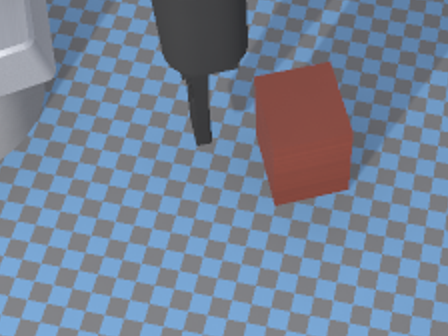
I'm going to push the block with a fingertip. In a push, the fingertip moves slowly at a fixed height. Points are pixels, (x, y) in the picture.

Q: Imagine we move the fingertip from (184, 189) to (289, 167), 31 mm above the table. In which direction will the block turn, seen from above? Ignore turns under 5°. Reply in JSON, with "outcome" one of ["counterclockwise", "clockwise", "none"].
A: {"outcome": "counterclockwise"}
